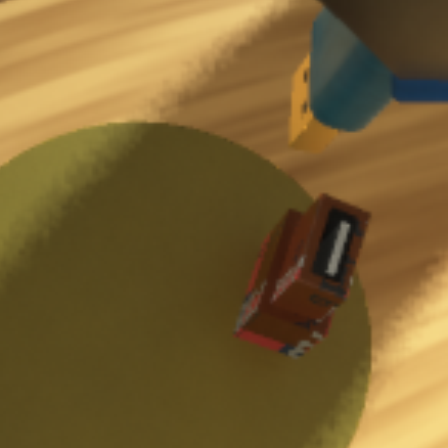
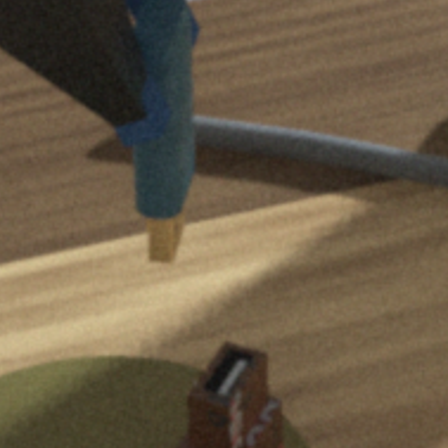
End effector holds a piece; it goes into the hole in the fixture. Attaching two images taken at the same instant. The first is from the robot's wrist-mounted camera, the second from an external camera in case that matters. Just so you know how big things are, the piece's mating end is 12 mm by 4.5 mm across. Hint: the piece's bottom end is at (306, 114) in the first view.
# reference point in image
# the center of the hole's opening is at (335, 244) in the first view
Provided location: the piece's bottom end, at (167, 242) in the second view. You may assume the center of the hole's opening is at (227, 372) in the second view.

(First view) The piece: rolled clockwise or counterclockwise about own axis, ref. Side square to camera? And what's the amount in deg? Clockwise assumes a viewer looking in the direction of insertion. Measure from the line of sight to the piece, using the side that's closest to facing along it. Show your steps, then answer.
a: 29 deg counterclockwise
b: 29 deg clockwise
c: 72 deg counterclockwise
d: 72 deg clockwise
Across its tip, its midline runs from (290, 111) to (322, 117)
Square to the camera, that would run from (292, 104) to (319, 123)
So it's rolled about 29° counterclockwise
So: a

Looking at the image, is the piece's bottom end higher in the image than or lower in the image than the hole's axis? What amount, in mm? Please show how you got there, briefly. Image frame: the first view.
Tip at (306, 114), hole at (335, 244)
Gap along the axis ≈ 21.2 mm
Pushed straight in, it lands at (261, 178)
Its miss has a component of 55.1 px toward the top of the picture
Scale that way ≈ 5.67 px/mm
Offset = 55.1 / 5.67 = 9.7 mm
So: 9.7 mm higher

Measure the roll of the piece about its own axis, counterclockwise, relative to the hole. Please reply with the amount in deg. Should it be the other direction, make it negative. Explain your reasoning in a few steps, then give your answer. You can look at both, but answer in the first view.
Across its tip, its midline runs from (290, 111) to (322, 117)
Matched to the hole, that would run from (291, 107) to (321, 120)
So it's rolled about 15° counterclockwise
So: 15

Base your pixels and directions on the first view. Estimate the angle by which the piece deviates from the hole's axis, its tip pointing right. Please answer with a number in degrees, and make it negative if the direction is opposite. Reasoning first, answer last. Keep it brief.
Tip at (306, 114)
10 mm back along its center line: (334, 79)
If it were straight, that would be at (333, 77)
The difference has a component of 1.4 px right
At about 7.73 px/mm, that's 1.4 / 7.73 = 0.2 mm
Its tail end leans asin(0.2 / 10) = 1° that way, so its tip points left
So: -1

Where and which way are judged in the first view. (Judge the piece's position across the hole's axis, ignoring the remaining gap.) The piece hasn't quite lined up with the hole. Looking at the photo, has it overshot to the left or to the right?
It has overshot to the left.

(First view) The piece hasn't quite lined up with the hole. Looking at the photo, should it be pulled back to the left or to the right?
It should be pulled back to the right.
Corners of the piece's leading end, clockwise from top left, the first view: (292, 74), (323, 81), (320, 155), (288, 149)
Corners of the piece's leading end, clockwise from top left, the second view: (161, 220), (185, 223), (173, 265), (148, 262)
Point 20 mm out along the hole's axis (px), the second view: (225, 287)
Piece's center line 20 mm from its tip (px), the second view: (164, 153)
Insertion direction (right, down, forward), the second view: [-0.01, 0.72, 0.69]
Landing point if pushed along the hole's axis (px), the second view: (171, 331)
